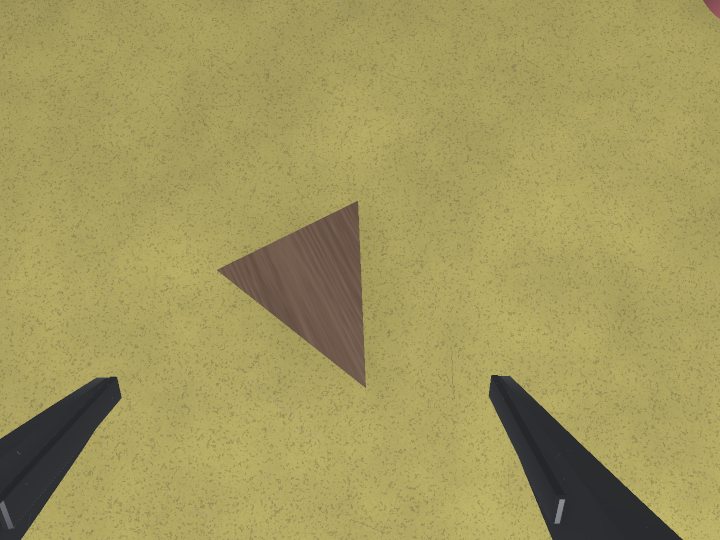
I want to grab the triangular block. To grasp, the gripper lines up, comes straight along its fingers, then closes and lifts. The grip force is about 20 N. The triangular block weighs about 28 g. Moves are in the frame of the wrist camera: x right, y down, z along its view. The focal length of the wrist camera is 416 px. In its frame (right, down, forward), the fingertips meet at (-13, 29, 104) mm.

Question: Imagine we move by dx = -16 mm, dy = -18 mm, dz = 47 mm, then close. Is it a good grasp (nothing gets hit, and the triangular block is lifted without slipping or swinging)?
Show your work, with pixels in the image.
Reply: Open fingertips: (150, 300) and (405, 300)
Their height above the table: 35 mm
Way in: clear.
Between the pads: nothing. They close 14 mm short of it.
Answer: No

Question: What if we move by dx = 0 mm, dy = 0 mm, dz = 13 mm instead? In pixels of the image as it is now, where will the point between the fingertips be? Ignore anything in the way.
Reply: (312, 373)

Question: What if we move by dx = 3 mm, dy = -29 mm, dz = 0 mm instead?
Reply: (318, 269)

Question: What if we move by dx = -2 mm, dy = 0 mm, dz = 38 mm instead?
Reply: (315, 354)

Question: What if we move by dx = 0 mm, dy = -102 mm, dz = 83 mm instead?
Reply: (330, 107)
